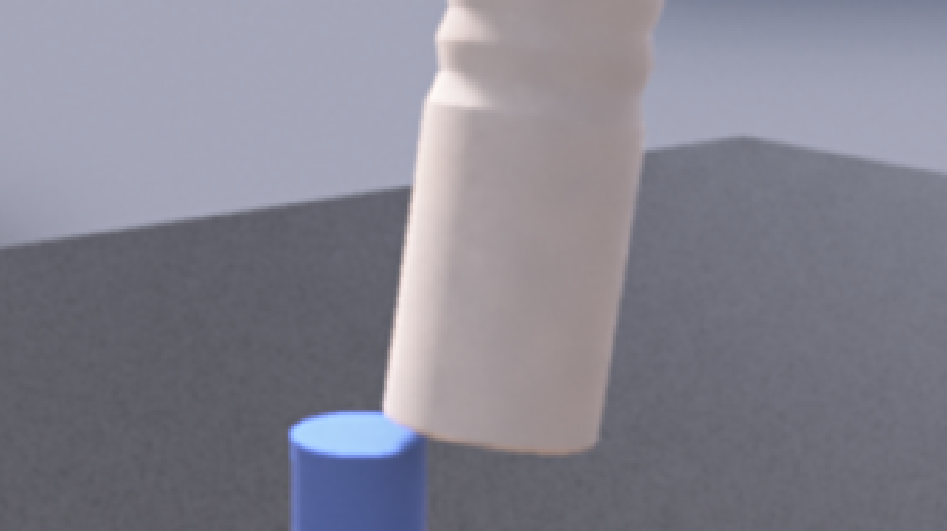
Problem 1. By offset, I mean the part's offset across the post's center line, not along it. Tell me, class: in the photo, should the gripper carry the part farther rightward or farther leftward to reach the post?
It should carry it farther leftward.

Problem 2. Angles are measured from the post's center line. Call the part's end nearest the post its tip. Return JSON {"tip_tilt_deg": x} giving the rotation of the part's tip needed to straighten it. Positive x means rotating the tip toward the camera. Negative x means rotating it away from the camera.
{"tip_tilt_deg": -8}

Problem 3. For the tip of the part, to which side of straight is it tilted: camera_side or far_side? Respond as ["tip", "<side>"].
["tip", "camera_side"]

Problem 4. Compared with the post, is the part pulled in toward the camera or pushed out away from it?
Pulled in

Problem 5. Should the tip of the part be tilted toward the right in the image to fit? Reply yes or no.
yes
